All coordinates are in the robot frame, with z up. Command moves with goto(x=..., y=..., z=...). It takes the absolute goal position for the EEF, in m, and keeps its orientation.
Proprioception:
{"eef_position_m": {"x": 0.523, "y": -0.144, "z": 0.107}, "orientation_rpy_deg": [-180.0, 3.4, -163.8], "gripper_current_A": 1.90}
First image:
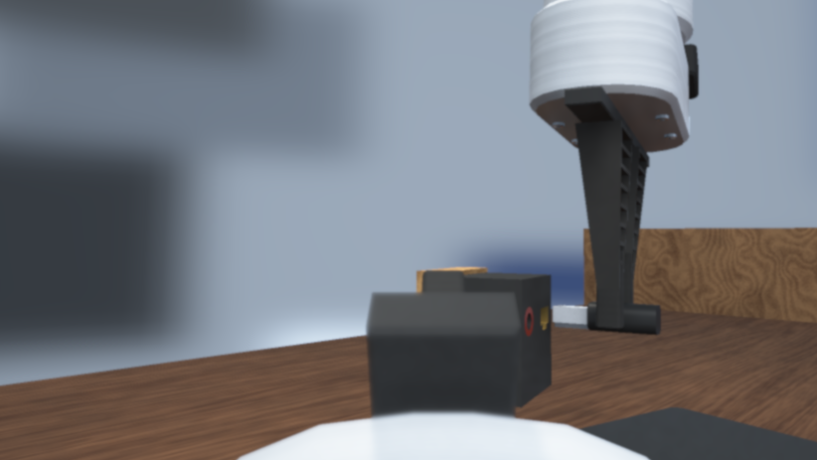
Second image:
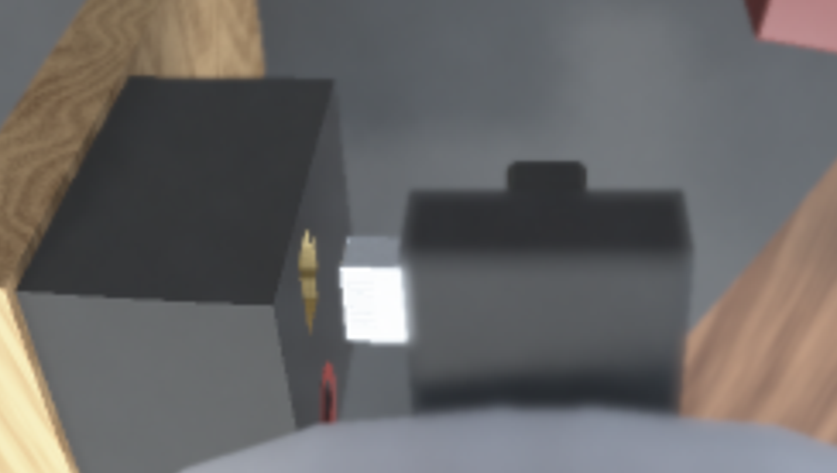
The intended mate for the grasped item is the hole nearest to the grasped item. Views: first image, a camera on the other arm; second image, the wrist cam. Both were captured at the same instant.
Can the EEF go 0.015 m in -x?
goto(x=0.508, y=-0.144, z=0.107)
